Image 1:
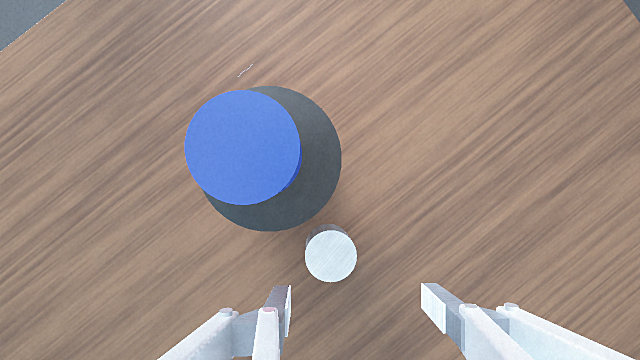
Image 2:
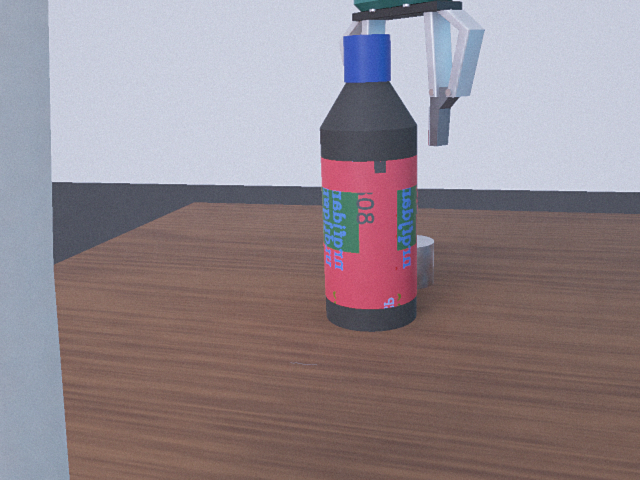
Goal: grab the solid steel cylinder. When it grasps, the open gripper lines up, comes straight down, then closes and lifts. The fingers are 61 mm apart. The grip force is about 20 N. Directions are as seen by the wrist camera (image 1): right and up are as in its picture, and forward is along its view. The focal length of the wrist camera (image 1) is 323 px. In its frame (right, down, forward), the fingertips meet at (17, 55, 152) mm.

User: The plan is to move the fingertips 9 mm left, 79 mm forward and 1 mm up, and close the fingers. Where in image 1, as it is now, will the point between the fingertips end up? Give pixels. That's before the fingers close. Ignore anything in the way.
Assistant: (330, 254)

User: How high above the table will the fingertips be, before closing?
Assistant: 25 mm

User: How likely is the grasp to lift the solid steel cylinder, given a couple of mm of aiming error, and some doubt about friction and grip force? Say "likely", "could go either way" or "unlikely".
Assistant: likely

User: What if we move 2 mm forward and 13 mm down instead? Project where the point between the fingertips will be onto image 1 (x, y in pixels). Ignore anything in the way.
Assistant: (355, 321)

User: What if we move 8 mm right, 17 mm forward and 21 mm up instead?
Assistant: (368, 244)

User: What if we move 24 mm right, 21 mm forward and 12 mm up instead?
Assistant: (396, 259)

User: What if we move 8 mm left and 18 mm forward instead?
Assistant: (336, 283)

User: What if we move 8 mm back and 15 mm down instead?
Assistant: (358, 336)

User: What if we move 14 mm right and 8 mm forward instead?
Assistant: (383, 290)
